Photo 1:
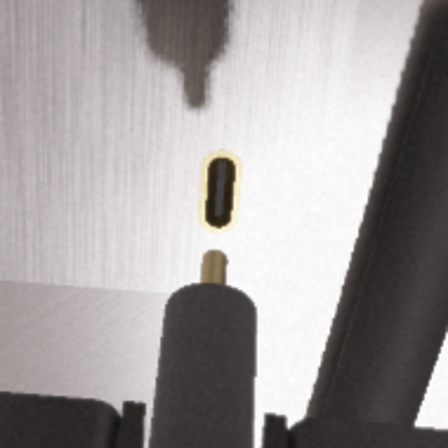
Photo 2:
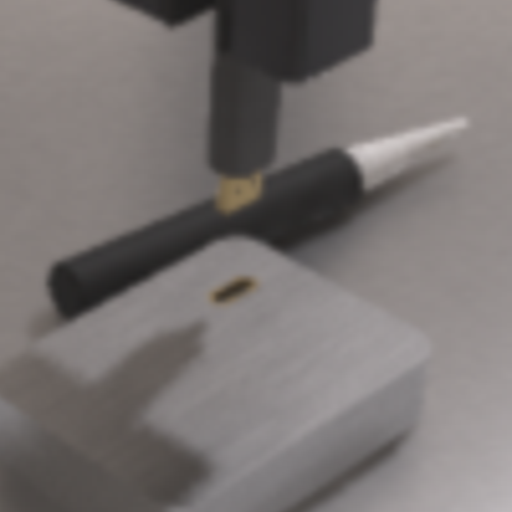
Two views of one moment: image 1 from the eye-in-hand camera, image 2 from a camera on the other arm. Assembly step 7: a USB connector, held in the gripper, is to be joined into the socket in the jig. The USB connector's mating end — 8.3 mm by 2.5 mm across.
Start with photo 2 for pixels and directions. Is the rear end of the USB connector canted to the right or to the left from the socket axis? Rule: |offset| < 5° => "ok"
ok
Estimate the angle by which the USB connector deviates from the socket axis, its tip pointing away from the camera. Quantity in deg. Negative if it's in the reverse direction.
0
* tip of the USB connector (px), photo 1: (213, 283)
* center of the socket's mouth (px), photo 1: (220, 192)
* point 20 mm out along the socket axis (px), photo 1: (211, 305)
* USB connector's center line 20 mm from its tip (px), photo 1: (202, 422)
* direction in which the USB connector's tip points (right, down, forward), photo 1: [0.12, -0.59, 0.80]
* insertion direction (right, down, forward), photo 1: [0.12, -0.59, 0.80]
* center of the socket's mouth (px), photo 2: (233, 290)
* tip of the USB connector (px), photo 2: (238, 202)
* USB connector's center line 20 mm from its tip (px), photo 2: (245, 87)
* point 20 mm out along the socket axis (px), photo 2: (240, 183)
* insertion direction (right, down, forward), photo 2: [0.00, 0.77, 0.64]
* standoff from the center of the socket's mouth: 17 mm
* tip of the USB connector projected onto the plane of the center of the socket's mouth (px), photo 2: (232, 291)
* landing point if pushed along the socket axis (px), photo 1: (220, 191)
